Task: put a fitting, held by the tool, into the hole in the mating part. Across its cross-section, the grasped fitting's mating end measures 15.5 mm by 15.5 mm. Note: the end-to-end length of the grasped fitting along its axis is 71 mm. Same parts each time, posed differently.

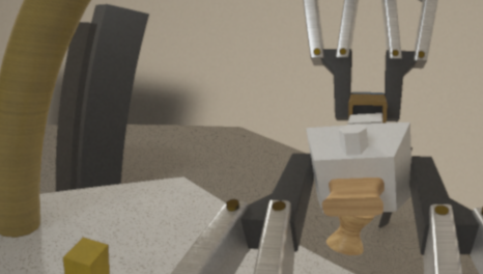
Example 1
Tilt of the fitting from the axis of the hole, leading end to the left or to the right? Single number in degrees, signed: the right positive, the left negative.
+4
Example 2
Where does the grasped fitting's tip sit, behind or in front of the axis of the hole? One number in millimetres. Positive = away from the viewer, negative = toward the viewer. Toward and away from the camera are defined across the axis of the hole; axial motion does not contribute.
+2.2
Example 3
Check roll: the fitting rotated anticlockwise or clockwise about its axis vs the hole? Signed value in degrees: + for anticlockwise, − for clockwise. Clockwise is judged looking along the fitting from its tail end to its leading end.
+6

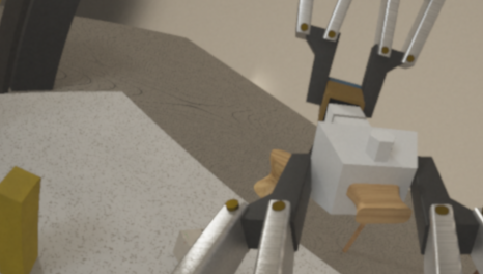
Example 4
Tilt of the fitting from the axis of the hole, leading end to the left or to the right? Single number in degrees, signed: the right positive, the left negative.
-11
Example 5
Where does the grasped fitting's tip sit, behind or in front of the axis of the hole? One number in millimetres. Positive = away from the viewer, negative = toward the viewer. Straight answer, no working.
0.0
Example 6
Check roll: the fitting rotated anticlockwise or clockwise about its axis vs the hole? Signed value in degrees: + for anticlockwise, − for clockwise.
+4

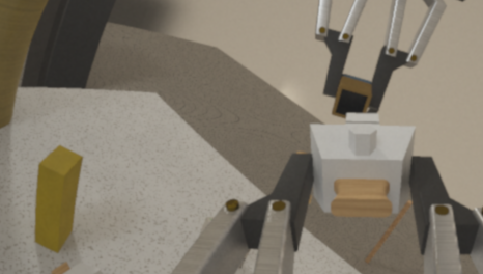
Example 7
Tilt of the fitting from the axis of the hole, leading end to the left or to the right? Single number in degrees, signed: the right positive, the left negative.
0
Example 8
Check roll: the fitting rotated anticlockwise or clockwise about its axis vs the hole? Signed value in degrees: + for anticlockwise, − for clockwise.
+16

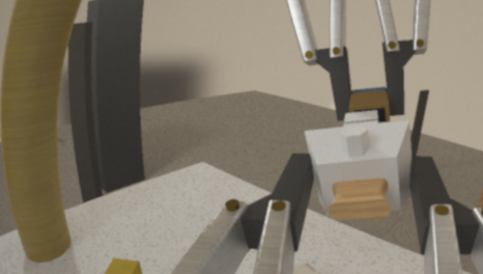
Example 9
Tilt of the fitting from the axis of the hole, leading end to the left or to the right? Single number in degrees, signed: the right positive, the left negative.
0
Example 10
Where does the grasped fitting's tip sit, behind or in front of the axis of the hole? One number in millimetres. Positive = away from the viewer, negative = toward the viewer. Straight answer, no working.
+0.6
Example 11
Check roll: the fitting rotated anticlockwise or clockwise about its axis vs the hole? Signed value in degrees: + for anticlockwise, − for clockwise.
0
